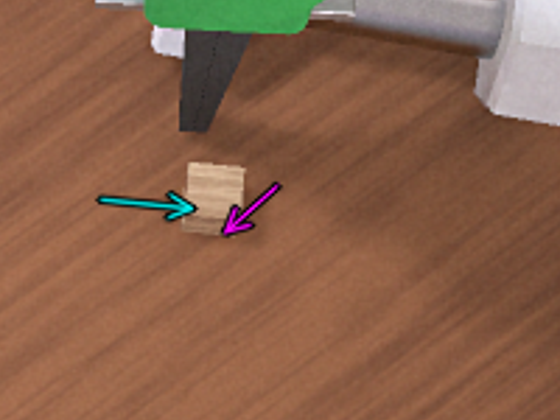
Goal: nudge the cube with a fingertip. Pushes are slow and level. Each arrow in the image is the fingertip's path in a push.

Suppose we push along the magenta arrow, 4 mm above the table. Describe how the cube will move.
It slides, and turns clockwise by about 20° (seen from above).
